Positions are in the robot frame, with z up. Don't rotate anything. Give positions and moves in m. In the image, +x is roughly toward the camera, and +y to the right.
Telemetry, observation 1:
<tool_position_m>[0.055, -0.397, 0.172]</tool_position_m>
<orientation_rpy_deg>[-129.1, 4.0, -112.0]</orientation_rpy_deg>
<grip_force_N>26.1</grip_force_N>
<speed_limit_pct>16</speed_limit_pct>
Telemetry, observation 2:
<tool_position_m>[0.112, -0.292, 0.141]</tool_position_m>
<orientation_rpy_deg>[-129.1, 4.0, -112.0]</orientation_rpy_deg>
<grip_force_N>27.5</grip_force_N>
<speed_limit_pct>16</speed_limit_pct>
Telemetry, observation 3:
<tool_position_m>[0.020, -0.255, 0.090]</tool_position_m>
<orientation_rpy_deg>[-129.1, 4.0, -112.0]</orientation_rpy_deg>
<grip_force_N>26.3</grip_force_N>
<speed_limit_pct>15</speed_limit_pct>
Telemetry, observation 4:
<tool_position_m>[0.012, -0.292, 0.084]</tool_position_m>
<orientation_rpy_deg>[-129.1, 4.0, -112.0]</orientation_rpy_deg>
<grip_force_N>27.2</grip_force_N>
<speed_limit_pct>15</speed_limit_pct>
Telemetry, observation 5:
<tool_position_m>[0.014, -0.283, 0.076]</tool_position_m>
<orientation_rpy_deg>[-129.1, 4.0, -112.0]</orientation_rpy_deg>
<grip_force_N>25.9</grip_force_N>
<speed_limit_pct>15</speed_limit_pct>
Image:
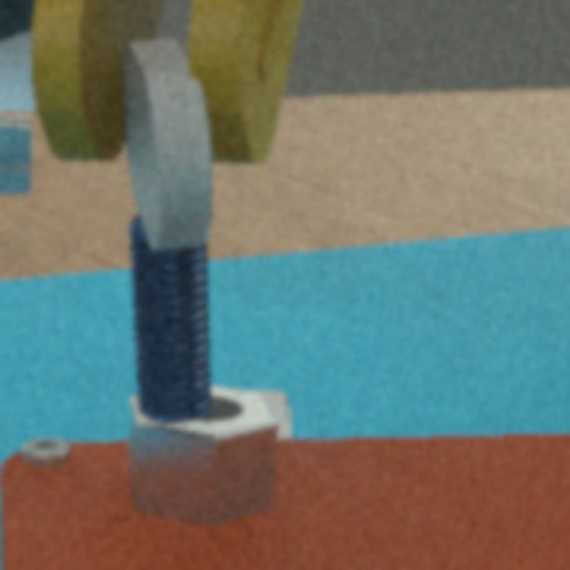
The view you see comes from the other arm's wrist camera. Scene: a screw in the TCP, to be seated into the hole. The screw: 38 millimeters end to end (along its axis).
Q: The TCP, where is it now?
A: [0.014, -0.283, 0.076]
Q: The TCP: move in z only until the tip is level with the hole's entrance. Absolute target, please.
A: [0.014, -0.283, 0.074]
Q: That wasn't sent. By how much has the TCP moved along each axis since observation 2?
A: [-0.098, 0.009, -0.065]
